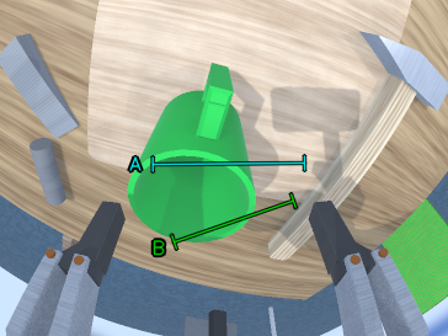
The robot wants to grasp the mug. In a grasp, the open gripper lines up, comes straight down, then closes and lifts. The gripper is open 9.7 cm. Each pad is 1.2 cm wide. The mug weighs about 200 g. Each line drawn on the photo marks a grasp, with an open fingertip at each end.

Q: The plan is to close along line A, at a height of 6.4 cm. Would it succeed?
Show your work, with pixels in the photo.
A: Open fingertips: [152, 164] and [304, 163]
Way in: a finger hits the mug at [135, 182].
Answer: No.
